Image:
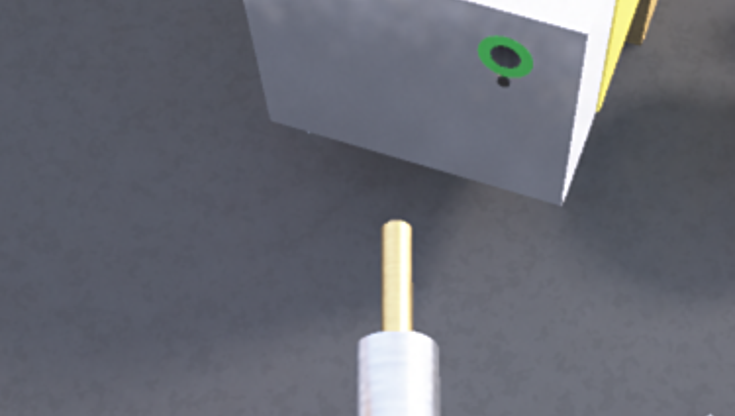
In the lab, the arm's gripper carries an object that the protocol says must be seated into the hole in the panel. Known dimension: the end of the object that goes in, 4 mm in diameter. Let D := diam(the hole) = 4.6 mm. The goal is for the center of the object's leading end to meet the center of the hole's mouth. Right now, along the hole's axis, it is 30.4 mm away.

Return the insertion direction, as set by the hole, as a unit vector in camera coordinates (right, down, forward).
[0.32, -0.88, 0.35]
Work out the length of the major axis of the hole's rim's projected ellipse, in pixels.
33 px
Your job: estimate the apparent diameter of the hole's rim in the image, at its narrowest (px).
21 px
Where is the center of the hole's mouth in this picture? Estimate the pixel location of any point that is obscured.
(505, 57)
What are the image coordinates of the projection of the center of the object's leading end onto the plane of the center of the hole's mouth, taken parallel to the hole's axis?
(469, 48)
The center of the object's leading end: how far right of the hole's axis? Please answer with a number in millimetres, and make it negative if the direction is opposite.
-5
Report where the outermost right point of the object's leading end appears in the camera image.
(406, 227)
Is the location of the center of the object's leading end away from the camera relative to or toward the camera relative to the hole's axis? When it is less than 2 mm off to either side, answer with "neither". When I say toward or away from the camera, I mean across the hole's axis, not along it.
neither
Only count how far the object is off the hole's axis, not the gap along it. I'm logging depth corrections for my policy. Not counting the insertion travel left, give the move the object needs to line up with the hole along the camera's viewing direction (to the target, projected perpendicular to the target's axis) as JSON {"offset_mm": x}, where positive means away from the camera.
{"offset_mm": -1}
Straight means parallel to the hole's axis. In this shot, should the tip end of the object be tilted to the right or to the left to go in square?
It should be tilted to the right.
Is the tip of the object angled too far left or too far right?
Too far left
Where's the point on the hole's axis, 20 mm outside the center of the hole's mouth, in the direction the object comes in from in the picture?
(459, 172)
